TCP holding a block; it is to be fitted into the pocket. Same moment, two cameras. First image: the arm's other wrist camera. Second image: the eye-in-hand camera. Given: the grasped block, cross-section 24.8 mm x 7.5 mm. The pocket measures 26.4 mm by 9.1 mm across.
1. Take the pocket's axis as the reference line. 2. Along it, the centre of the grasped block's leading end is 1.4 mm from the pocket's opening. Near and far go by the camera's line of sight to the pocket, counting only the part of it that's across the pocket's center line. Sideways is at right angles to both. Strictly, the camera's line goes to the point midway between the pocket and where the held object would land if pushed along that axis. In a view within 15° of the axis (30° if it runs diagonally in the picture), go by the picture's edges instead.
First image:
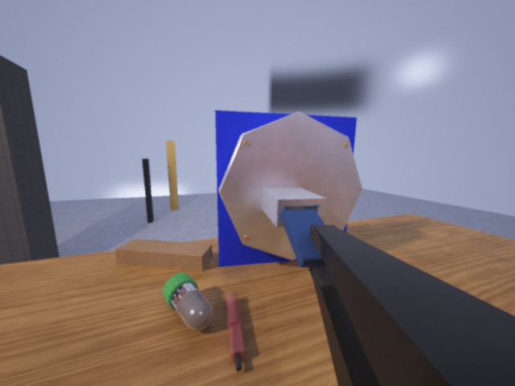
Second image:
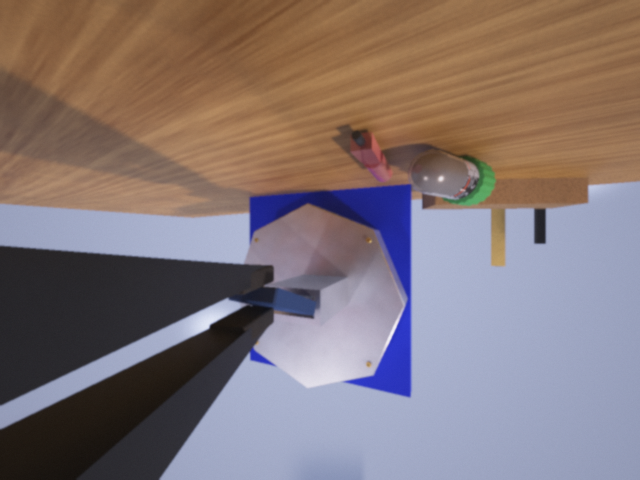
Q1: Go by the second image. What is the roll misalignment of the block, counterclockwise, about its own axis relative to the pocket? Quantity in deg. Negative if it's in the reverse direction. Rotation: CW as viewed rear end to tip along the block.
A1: 0

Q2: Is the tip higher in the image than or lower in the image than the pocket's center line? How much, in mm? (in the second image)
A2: 2.1 mm lower

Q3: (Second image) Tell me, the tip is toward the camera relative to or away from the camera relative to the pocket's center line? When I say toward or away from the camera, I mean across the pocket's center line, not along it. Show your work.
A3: The second image: tip at (296, 306), pocket at (291, 305)
The first image: tip at (297, 213), pocket at (302, 212)
Let g be the gap along the axis, d the offset away from the second image's camera, and s the offset downward in the second image
s ≈ 2.1 mm
In the second image it looks -2.4 mm out along the axis: 0.54 g + 0.84 d - 0.01 s = -2.4
In the first image it looks 2.3 mm across the axis (down is positive): -0.89 d - 0.46 s = 2.3
Solving: g = 1.3 mm, d = -3.7 mm
=> toward

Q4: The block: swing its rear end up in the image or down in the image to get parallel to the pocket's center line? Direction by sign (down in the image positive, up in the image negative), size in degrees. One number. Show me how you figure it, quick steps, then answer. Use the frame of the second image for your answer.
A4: Tip at (296, 306)
30 mm back along its center line: (269, 298)
If it were straight, that would be at (266, 321)
The difference has a component of 19.3 px up in the image
At about 2.1 px/mm, that's 19.3 / 2.1 = 9.2 mm
Its rear end leans asin(9.2 / 30) = 18° that way, so its tip points down in the image
=> 18

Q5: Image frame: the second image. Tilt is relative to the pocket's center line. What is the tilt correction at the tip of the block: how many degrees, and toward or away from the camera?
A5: 11° toward the camera

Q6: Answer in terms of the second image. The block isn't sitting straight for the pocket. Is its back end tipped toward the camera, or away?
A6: Toward
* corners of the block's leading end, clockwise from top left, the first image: (282, 210), (313, 209), (311, 215), (281, 217)
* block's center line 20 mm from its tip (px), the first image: (307, 231)
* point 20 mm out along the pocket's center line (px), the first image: (314, 220)
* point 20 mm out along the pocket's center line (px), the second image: (272, 314)
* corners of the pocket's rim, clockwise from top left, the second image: (272, 295), (311, 299), (311, 315), (272, 310)
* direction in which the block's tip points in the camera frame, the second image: [0.36, 0.35, 0.87]
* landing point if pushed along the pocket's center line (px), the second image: (297, 305)
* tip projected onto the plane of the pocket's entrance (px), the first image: (296, 212)

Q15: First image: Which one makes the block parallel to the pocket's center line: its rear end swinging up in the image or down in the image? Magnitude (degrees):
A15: 21° up

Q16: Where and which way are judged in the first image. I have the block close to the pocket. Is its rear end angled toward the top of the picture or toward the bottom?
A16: Bottom
